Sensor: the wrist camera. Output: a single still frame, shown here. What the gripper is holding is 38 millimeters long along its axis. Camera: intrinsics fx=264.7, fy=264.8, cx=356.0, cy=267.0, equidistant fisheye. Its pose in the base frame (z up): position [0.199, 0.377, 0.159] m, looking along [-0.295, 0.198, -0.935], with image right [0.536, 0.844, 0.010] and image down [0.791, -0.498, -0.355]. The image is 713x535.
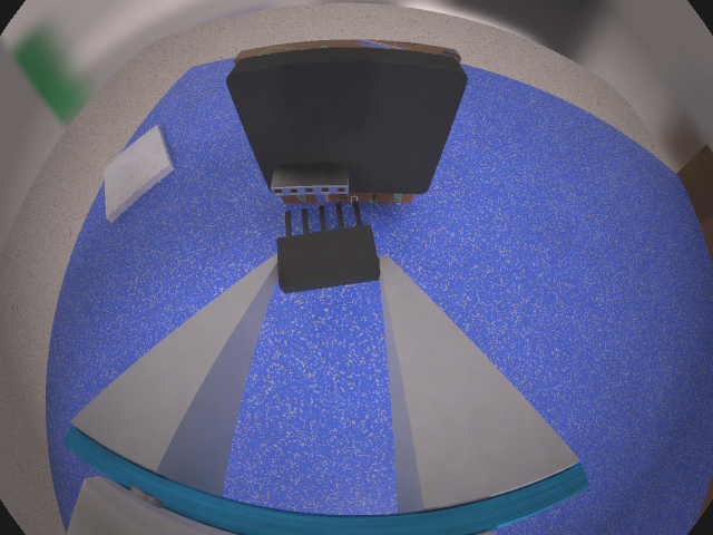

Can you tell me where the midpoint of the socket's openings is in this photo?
[309, 190]
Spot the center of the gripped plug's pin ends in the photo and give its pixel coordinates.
[321, 207]
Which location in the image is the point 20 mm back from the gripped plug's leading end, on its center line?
[325, 245]
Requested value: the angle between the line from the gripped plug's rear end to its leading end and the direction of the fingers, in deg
39
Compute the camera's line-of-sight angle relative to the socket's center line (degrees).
53
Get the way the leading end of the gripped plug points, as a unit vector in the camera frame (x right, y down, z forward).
[-0.15, -0.92, 0.35]
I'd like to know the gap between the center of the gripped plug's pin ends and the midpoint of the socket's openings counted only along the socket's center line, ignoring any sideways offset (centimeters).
1.1
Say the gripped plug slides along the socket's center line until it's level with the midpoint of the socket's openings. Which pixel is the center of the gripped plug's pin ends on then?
[323, 188]
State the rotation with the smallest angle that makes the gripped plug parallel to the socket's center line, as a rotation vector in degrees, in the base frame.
[0, 0, -9]
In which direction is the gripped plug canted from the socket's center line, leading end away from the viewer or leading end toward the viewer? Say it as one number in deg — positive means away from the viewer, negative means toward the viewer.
2
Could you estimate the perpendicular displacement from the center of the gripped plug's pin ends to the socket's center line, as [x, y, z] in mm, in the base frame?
[-3.8, -6.0, -2.0]
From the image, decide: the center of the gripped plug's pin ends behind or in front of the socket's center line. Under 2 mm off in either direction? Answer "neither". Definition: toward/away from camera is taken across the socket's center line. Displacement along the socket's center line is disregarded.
in front
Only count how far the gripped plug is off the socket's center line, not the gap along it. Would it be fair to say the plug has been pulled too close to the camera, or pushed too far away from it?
pulled
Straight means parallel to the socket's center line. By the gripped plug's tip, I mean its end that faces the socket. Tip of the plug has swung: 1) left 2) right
1
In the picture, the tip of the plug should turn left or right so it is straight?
right
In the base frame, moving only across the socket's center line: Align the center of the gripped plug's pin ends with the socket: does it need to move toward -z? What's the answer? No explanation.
yes
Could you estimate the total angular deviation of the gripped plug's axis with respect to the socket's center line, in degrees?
9
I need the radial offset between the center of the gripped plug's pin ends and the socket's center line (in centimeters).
0.7
